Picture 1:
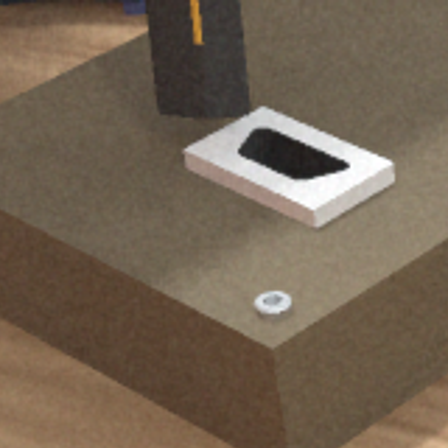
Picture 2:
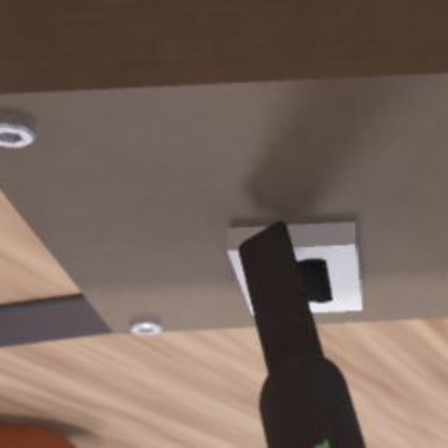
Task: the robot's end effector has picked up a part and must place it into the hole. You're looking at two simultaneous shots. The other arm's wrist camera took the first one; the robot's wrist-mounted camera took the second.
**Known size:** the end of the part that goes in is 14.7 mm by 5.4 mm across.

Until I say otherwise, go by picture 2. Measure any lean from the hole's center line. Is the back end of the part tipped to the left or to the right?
right
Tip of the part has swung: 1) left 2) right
1
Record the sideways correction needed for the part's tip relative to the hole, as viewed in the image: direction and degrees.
Right, 13°
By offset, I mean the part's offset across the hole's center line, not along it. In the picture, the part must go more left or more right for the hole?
More right
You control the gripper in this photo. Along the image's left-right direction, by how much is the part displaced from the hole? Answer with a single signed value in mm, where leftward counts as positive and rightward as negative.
+4 mm
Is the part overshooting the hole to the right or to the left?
left
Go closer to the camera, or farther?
Farther.
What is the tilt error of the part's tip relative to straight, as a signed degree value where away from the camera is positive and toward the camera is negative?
+15°
